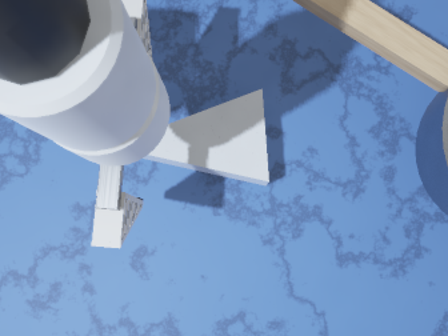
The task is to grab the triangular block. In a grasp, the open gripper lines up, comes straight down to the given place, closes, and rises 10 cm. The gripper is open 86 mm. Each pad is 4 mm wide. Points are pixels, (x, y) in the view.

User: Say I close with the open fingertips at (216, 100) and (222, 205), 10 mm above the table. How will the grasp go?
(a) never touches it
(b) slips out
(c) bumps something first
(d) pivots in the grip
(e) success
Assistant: e
